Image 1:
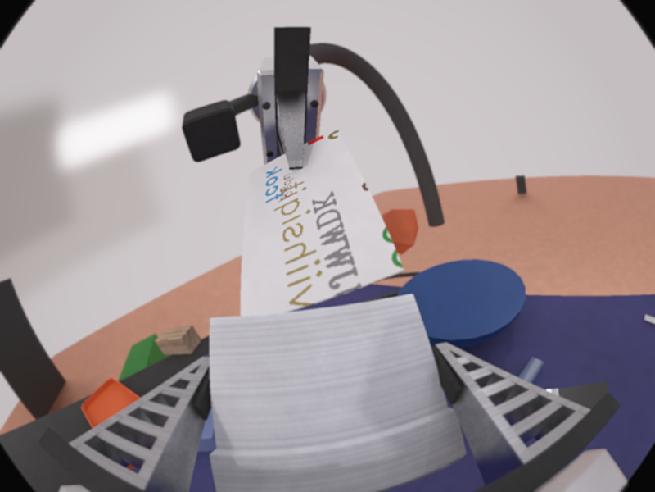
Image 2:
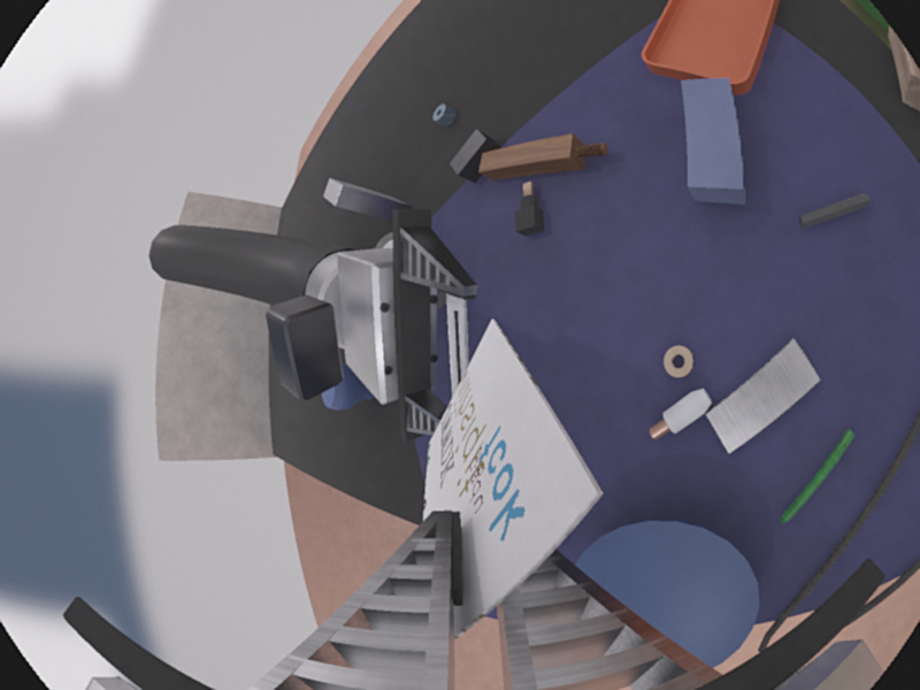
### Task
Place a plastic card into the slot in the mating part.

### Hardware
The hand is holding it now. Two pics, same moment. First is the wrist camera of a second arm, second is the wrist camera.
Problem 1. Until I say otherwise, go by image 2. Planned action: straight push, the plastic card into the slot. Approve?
Not yet. Twist the plastic card 28° counterclockwise, as seen from its rear end. Then push it straight in.
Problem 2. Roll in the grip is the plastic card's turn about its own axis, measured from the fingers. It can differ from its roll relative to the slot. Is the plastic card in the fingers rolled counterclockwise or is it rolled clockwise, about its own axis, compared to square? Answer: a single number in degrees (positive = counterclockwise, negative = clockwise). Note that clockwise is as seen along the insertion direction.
-28
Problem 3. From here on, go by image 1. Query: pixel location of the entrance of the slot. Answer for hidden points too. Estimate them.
[315, 312]
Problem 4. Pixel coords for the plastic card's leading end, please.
[313, 304]
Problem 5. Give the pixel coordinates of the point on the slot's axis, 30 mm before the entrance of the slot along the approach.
[302, 230]
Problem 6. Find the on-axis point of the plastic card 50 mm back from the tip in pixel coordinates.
[296, 192]
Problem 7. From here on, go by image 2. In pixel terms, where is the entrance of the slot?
[459, 383]
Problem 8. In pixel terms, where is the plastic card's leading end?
[459, 386]
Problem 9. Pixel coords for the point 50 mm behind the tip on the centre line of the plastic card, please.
[467, 473]
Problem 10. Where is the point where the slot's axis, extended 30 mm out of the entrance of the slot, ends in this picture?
[460, 425]
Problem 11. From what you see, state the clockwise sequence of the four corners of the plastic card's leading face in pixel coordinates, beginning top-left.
[490, 322], [492, 323], [432, 441], [430, 440]
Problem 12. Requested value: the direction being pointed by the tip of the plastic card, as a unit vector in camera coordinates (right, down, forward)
[-0.04, -0.28, 0.96]
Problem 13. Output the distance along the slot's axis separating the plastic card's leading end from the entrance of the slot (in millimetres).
3 mm
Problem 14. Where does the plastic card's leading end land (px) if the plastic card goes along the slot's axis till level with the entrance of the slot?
[459, 383]
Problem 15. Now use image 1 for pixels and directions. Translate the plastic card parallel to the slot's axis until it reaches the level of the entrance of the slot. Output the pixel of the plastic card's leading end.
[314, 312]
